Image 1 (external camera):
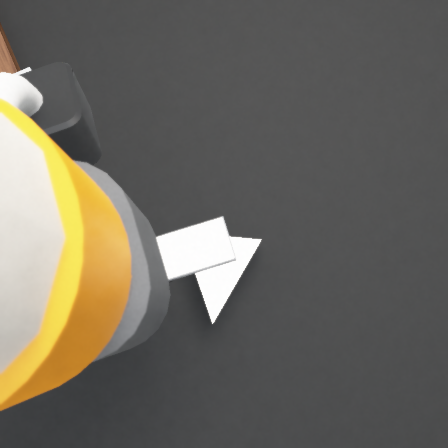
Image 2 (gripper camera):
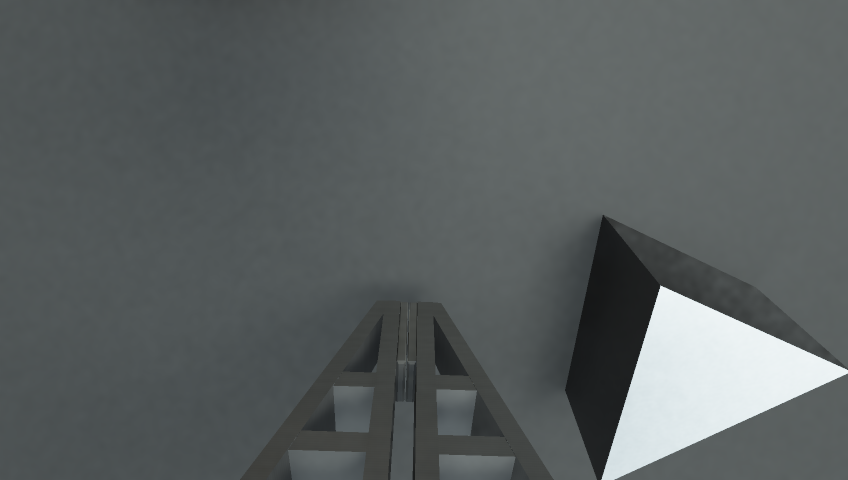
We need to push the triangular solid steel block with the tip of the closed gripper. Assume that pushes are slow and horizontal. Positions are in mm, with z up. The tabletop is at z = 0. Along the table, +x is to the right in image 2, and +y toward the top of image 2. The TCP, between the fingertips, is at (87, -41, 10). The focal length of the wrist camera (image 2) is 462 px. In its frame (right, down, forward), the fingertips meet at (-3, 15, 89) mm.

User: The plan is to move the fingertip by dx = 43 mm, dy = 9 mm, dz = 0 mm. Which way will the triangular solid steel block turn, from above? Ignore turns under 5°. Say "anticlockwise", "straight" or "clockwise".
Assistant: clockwise

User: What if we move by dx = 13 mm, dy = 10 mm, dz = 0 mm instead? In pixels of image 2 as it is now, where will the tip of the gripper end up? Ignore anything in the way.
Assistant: (481, 274)

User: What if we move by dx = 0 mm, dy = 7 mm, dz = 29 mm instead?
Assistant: (401, 412)

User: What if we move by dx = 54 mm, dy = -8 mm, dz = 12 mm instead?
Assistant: (710, 396)

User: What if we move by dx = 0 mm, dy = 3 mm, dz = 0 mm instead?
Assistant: (407, 307)
